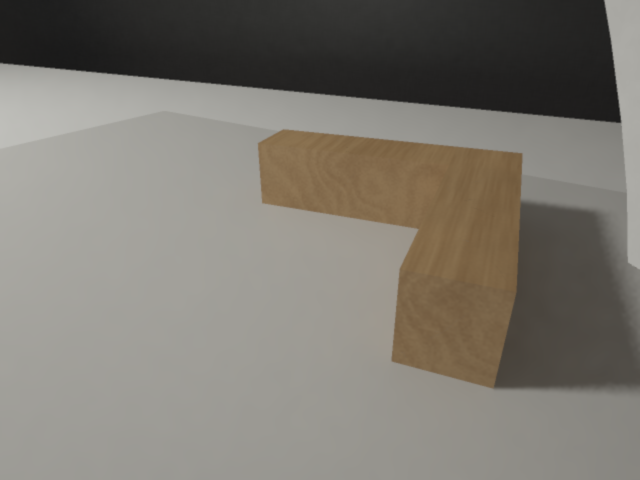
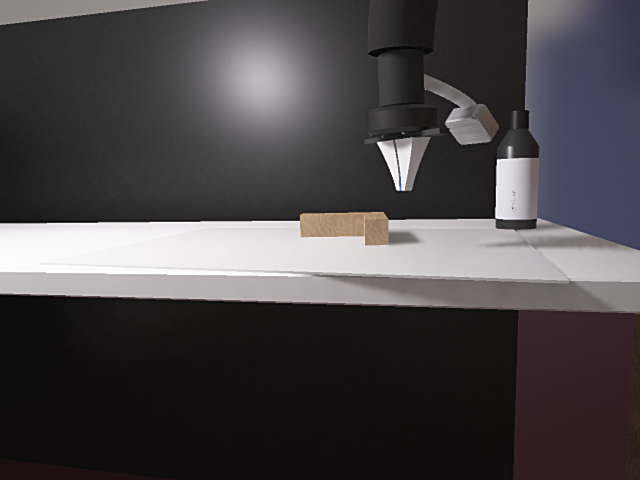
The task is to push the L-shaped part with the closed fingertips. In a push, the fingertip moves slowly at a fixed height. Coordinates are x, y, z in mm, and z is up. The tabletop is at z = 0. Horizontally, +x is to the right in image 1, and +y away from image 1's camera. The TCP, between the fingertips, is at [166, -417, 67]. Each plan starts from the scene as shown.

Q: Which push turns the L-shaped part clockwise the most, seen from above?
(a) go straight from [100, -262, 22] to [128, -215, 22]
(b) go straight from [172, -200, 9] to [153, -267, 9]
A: (a)

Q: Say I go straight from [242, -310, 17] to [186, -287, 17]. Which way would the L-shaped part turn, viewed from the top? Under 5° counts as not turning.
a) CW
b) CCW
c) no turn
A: c

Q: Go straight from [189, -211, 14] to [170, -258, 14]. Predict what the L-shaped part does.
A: It slides along with almost no turn.
